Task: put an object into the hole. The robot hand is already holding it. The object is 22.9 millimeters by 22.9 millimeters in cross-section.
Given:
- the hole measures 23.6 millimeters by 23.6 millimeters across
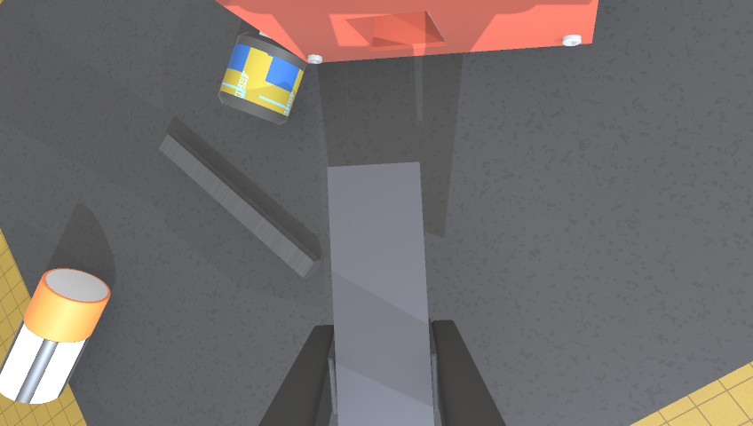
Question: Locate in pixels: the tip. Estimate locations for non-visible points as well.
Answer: [375, 171]

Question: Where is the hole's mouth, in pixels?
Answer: [396, 33]

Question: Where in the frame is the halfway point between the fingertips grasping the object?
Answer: [384, 344]

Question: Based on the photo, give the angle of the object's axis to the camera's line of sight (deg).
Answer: 82°

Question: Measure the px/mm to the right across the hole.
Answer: 3.4

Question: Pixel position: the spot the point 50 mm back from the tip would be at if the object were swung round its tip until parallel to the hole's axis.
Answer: [365, 357]

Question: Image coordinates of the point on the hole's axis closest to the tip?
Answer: [388, 175]

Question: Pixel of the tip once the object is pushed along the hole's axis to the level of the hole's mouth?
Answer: [383, 18]

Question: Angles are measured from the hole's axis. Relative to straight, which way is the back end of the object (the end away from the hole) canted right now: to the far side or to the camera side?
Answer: Camera side

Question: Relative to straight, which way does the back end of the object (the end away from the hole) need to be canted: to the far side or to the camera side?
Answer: Far side

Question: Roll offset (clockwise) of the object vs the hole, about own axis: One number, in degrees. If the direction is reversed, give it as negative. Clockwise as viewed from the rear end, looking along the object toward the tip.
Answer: 18

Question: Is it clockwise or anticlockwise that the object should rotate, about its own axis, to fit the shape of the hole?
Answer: Anticlockwise

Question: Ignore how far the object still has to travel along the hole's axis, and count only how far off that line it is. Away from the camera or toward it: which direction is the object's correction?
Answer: Away from the camera.

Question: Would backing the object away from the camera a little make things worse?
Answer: No

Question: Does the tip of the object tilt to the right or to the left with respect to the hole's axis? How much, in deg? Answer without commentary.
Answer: Left, 6°

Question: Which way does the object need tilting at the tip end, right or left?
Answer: Right
